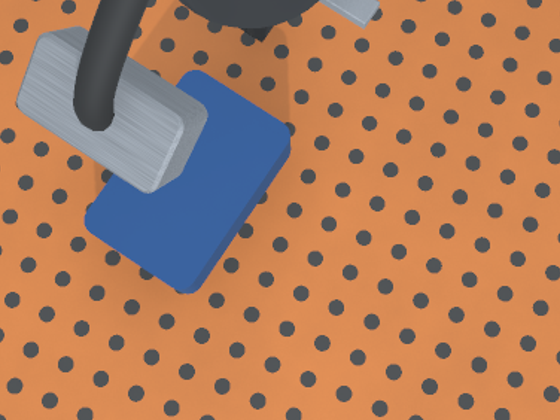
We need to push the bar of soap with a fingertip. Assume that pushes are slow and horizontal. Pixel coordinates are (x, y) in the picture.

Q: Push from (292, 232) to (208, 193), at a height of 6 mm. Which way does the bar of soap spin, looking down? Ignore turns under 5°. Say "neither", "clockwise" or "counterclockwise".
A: neither

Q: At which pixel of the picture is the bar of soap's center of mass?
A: (191, 183)
